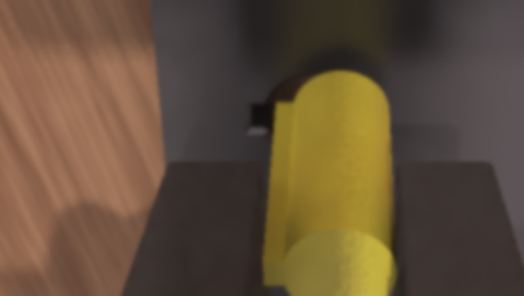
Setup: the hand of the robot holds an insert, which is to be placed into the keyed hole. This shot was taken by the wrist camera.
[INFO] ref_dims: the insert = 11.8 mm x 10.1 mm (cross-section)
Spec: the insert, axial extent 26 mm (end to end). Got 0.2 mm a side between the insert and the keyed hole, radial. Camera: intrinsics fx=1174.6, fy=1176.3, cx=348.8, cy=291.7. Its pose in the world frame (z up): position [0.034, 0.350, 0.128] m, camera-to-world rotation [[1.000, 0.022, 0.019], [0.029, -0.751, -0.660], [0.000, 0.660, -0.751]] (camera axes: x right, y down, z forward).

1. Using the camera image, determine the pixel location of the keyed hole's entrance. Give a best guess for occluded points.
(314, 120)

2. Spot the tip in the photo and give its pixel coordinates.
(340, 113)

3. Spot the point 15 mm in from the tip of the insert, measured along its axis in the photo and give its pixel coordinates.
(340, 199)

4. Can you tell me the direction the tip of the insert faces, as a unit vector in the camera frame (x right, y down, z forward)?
[0.00, -0.66, 0.75]

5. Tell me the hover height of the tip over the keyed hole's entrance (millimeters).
2.6

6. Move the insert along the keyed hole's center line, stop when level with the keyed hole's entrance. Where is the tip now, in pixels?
(341, 99)

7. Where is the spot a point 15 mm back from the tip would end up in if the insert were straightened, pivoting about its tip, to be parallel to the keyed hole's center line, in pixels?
(340, 199)

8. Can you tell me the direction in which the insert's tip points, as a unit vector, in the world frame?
[0.00, 0.00, -1.00]

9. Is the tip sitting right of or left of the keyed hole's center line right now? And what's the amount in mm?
2.8 mm right

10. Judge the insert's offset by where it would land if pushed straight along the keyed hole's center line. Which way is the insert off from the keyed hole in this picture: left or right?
right

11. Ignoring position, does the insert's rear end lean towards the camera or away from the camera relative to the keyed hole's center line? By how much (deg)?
0°

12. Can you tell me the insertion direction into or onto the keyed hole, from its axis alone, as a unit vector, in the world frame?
[0.00, 0.00, -1.00]

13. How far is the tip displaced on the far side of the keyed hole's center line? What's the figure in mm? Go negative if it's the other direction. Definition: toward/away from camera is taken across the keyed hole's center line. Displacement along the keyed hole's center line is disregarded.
-2.6

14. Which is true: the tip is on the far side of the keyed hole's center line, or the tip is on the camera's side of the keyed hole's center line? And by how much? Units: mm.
2.6 mm to the camera's side
